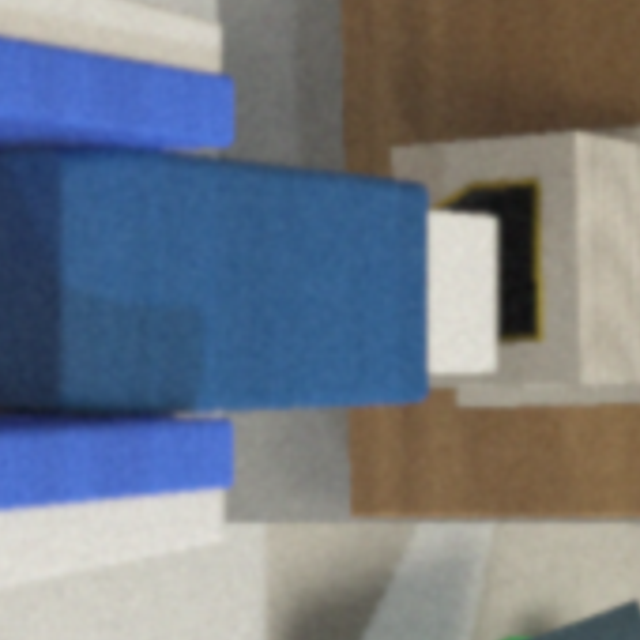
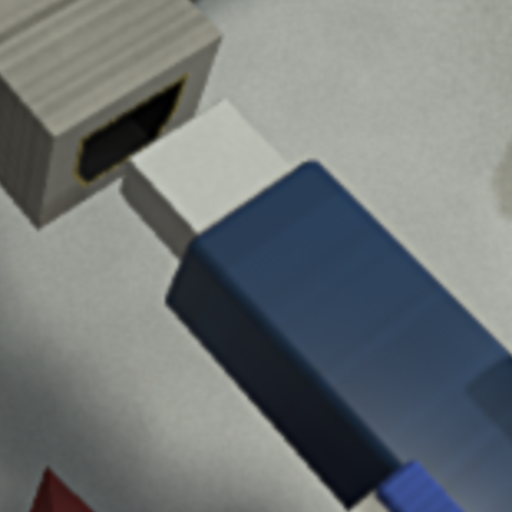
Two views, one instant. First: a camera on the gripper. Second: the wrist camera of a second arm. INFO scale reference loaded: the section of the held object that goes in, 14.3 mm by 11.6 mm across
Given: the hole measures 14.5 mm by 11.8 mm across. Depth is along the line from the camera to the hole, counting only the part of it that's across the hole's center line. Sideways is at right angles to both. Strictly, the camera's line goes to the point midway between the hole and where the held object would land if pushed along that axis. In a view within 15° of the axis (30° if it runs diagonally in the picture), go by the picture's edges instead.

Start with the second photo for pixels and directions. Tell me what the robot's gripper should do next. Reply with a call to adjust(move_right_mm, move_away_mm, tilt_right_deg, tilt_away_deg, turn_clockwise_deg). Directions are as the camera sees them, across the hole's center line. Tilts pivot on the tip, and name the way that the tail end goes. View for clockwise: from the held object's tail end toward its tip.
adjust(-1.9, -3.2, -1, 0, -2)
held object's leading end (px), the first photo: [444, 295]
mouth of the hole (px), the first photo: [484, 262]
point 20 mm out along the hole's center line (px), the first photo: [348, 250]
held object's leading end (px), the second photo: [166, 154]
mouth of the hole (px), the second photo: [127, 136]
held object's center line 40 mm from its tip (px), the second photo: [424, 429]
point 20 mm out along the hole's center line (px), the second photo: [245, 266]
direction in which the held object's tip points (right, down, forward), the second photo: [-0.60, -0.69, 0.41]
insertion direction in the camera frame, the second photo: [-0.59, -0.70, 0.41]
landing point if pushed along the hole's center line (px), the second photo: [145, 132]
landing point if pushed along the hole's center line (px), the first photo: [467, 296]
